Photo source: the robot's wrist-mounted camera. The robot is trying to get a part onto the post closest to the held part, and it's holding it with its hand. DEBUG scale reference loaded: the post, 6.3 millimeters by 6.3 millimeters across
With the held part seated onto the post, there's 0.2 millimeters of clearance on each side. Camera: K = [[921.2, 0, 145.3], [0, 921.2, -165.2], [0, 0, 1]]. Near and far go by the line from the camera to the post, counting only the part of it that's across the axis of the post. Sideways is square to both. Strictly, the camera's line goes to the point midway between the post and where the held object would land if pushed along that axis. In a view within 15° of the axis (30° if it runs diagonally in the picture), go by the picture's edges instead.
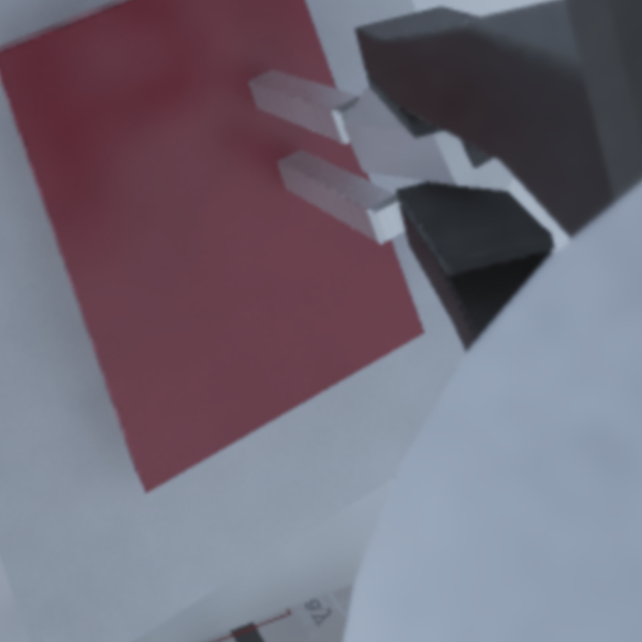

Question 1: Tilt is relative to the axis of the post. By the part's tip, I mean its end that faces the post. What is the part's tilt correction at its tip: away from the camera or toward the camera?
The tip needs 3° toward the camera.

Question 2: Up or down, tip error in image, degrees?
Down 8°

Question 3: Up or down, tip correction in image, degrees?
Up 8°
